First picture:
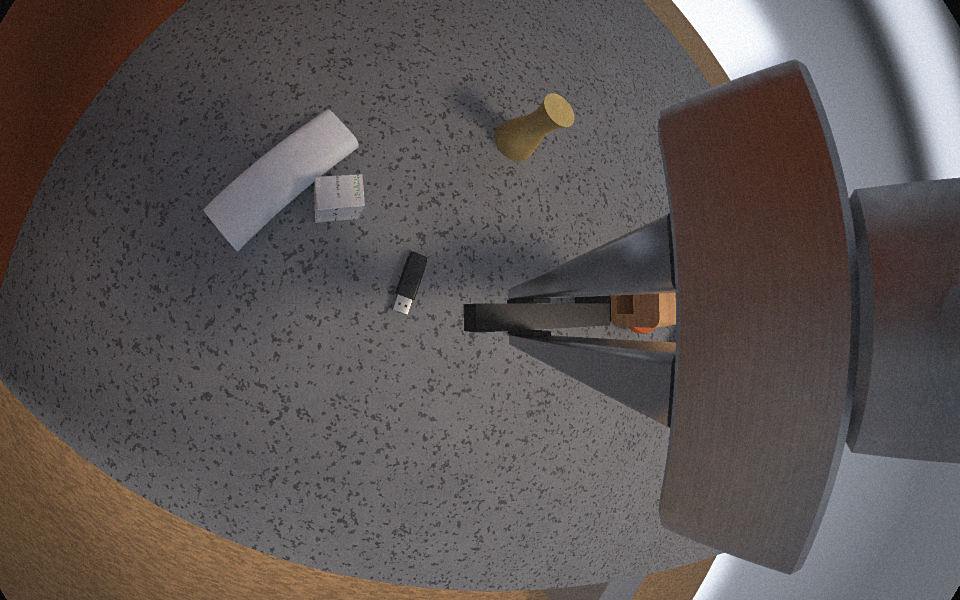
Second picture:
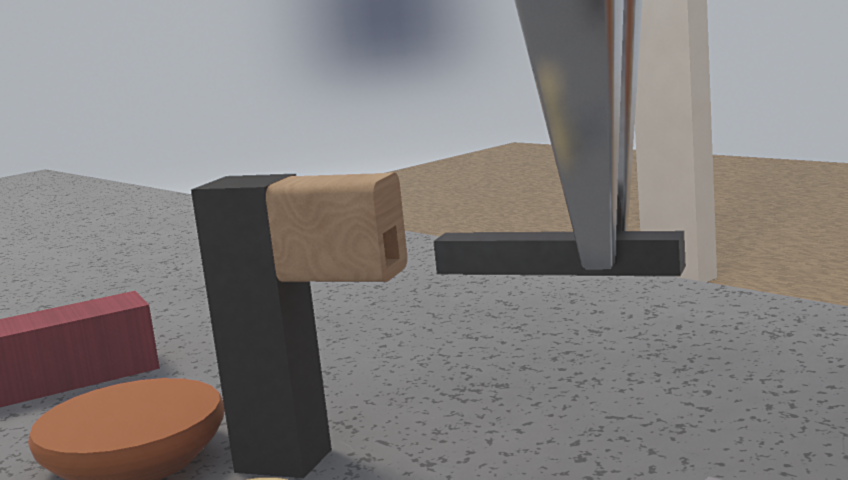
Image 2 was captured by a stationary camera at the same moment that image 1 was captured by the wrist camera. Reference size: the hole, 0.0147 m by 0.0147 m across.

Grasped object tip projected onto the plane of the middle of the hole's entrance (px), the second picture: (398, 253)
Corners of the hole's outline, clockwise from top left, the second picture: (382, 233), (396, 224), (399, 258), (386, 268)

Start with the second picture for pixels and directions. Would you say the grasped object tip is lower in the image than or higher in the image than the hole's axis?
Lower

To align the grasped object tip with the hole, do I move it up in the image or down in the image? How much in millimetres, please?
3 mm up
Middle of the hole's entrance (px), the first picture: (624, 303)
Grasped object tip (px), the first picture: (602, 314)
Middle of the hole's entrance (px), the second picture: (391, 246)
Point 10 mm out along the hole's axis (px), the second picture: (413, 246)
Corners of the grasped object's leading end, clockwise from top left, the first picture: (594, 303), (610, 303), (610, 325), (594, 324)
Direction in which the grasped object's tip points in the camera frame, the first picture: [0.88, 0.00, 0.47]
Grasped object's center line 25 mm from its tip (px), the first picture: (575, 315)

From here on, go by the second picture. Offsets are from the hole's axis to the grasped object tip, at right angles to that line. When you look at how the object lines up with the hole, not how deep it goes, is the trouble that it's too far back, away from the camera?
Yes

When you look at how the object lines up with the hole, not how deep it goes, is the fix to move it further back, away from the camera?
No
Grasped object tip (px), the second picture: (441, 253)

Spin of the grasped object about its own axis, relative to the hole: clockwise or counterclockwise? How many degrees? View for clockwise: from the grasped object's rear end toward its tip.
0.0 degrees
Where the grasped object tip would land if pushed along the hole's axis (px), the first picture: (619, 313)

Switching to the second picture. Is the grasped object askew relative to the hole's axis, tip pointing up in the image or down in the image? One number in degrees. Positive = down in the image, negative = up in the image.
-0.3

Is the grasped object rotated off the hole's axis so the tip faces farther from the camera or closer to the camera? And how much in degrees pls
1.3 degrees farther

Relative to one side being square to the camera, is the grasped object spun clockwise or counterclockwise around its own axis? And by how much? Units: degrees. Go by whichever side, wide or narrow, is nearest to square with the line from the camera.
15.3 degrees counterclockwise

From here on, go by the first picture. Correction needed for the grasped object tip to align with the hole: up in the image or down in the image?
Up

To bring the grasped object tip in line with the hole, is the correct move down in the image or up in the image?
Up
